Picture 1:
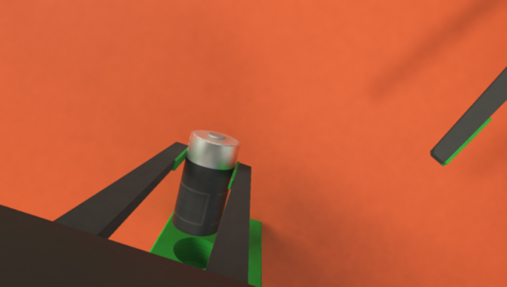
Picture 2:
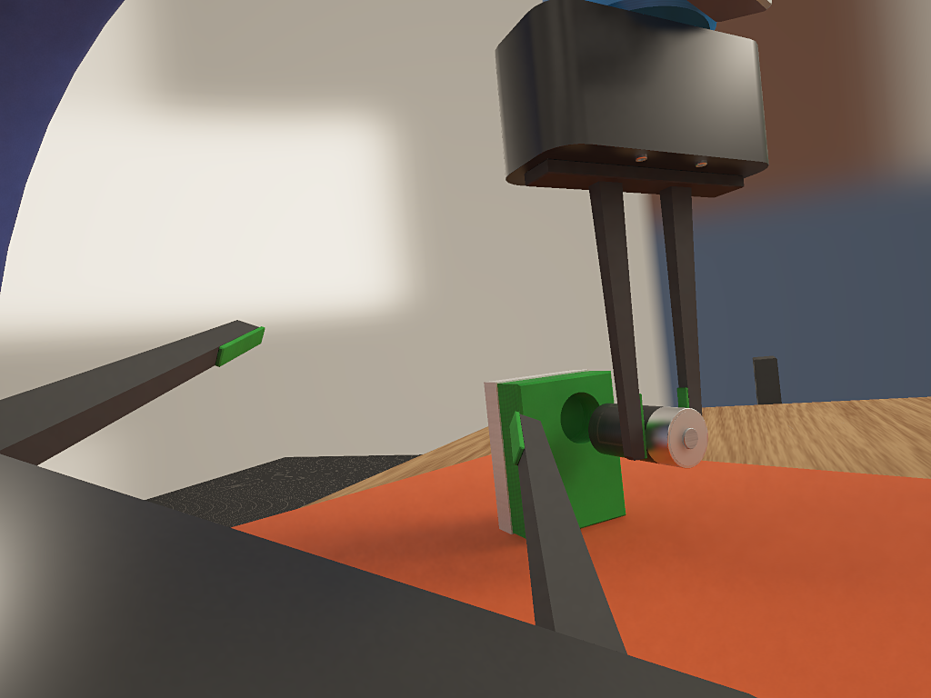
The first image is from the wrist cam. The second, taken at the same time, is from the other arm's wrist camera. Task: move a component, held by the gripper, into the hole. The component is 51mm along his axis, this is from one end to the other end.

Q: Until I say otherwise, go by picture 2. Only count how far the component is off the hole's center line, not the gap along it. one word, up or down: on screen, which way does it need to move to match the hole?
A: up
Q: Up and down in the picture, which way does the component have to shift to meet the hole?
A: Up
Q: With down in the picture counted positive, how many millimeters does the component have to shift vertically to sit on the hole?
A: -4.1 mm
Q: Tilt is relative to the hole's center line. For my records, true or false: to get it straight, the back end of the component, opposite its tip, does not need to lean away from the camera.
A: True
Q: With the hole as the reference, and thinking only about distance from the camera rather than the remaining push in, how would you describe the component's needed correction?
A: Closer to the camera
